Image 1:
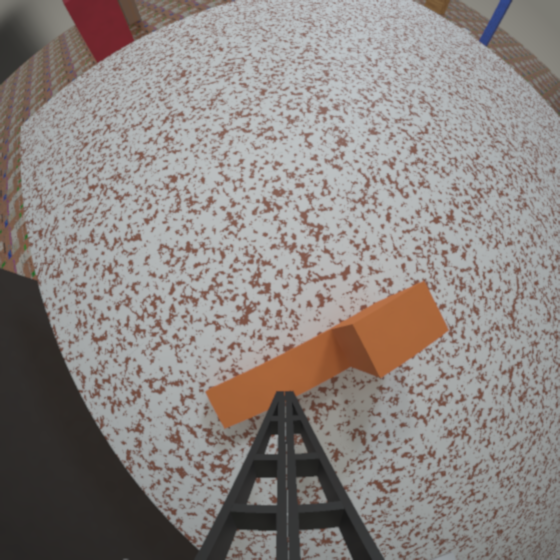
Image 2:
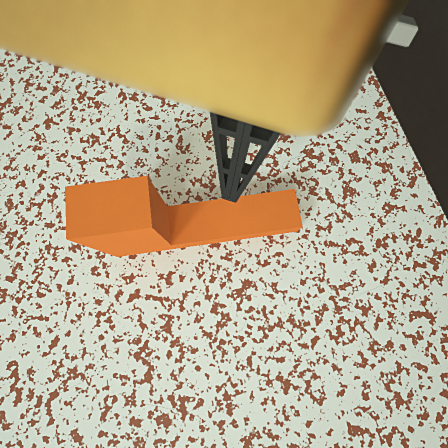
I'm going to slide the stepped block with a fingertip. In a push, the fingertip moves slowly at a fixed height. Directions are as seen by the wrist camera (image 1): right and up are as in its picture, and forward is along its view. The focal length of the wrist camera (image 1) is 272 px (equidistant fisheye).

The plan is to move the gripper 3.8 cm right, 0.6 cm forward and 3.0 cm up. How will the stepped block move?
It slides along with almost no turn.

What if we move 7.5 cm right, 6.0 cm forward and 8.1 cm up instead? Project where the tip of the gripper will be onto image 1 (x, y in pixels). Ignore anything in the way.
(383, 252)

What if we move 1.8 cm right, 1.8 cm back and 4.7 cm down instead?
(319, 482)

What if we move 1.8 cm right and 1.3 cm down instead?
(317, 416)

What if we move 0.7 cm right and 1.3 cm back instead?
(299, 406)
